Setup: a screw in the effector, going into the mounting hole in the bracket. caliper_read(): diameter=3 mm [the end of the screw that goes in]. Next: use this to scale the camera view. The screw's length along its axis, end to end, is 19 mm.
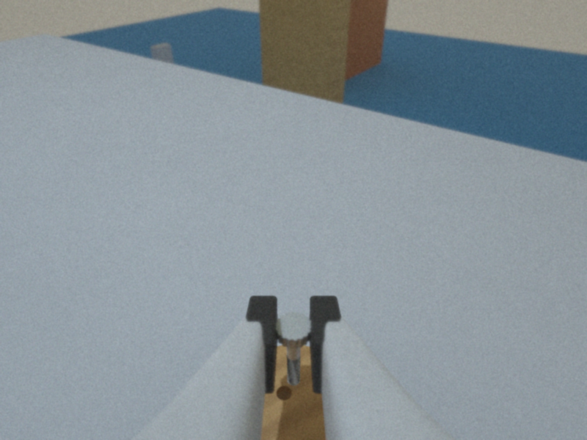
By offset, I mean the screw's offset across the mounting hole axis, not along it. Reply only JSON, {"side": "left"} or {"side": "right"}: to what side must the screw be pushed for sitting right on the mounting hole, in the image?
{"side": "left"}
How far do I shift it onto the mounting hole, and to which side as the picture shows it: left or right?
2.2 mm to the left
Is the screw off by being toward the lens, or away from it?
Toward the lens, 1.2 mm.
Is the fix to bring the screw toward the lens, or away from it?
Away from the lens, 1.2 mm.
